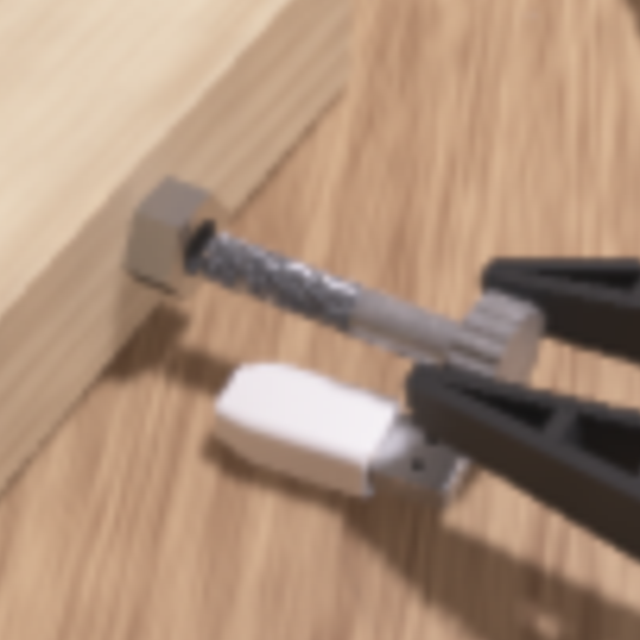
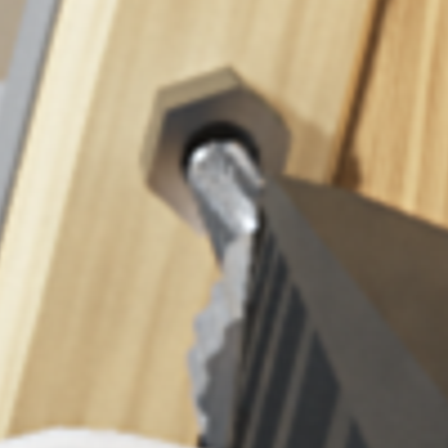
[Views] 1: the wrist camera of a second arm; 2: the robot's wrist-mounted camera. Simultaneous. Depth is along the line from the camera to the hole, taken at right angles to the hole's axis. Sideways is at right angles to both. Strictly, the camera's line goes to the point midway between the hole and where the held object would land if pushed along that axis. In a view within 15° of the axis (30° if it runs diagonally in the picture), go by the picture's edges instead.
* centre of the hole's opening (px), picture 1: [199, 247]
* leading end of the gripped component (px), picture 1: [213, 256]
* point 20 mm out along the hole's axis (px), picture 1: [315, 291]
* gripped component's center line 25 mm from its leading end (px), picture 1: [360, 312]
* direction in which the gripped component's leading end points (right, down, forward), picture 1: [-0.89, -0.34, 0.30]
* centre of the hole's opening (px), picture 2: [220, 161]
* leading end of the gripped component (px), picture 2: [222, 175]
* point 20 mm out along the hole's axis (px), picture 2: [249, 228]
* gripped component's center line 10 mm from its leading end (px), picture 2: [236, 208]
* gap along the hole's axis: 2.9 mm
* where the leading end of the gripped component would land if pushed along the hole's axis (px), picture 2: [218, 166]
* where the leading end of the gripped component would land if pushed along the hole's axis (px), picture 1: [197, 249]

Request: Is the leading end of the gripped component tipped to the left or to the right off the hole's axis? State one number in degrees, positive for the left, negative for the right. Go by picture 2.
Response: -0.1

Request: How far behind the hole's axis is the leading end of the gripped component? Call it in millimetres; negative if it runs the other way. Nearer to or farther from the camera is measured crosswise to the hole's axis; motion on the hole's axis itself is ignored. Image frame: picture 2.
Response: 0.5

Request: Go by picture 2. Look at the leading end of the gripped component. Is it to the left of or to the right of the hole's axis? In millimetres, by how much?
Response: 0.4 mm left
